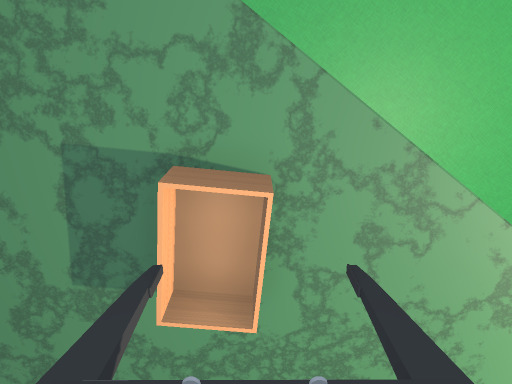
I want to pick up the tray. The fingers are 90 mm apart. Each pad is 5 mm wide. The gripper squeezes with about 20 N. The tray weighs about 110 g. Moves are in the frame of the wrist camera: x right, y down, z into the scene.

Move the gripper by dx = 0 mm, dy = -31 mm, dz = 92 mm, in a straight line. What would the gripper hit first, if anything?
Nothing

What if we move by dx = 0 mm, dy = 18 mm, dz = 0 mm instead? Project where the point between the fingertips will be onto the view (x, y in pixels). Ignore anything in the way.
(254, 304)

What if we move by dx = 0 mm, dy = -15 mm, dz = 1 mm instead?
(254, 238)

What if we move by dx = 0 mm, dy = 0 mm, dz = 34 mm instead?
(255, 255)

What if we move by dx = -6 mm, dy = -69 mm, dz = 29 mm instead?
(245, 136)

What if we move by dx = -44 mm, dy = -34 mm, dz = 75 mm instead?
(193, 196)

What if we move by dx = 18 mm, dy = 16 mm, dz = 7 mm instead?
(289, 296)

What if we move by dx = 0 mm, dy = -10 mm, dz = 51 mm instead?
(255, 235)

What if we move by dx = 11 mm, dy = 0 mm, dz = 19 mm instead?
(274, 260)
